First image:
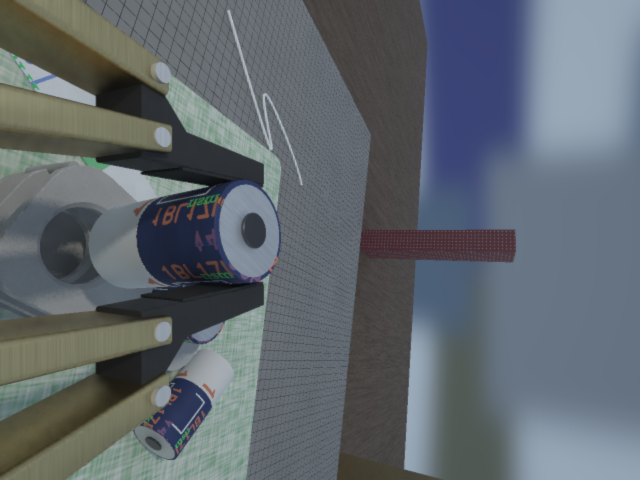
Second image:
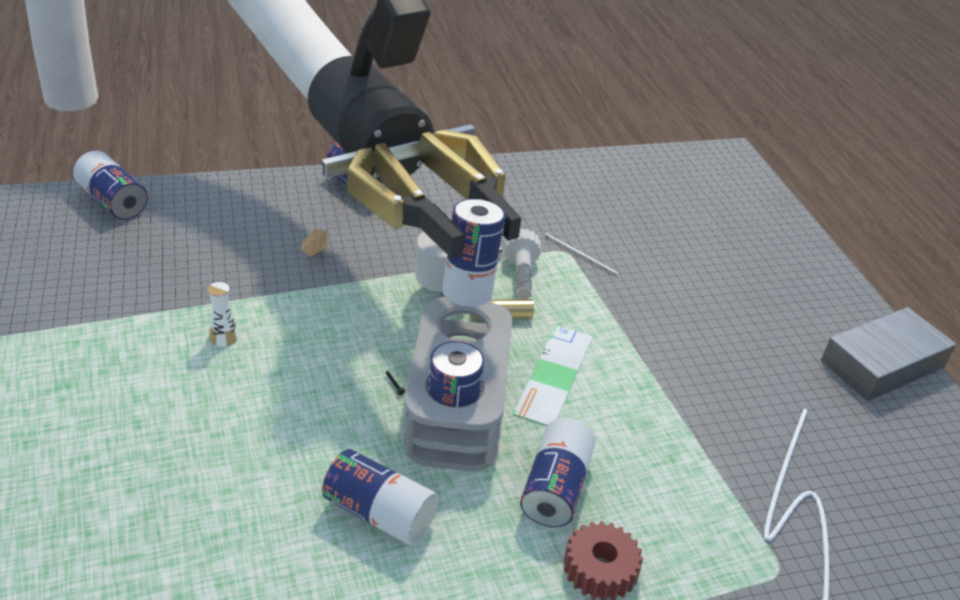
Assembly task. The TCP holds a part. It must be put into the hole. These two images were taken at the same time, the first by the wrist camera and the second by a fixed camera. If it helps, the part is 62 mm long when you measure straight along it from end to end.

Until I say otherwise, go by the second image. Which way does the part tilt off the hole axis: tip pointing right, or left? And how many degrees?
Left, 3 degrees
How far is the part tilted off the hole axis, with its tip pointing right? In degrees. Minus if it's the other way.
-3
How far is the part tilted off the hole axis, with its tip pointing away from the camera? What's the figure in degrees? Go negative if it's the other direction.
-6
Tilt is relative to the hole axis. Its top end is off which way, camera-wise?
Away from the camera.
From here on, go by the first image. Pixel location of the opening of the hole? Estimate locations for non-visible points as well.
(86, 245)
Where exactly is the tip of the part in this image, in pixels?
(130, 246)
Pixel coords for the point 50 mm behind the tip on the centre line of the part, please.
(226, 234)
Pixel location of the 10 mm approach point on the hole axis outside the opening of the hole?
(101, 246)
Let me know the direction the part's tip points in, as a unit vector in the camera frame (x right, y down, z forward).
[-0.88, 0.10, 0.46]
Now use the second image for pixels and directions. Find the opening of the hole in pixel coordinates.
(464, 323)
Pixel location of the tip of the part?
(467, 292)
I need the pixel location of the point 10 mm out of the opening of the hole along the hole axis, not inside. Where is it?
(465, 312)
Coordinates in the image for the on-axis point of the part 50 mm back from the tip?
(477, 226)
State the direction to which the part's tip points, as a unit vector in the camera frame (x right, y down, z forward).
[-0.13, 0.82, 0.55]
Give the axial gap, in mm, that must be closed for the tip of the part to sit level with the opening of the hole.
27.3 mm
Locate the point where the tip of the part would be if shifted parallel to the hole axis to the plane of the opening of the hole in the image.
(464, 323)
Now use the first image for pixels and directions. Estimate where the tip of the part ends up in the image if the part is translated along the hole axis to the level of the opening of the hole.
(86, 245)
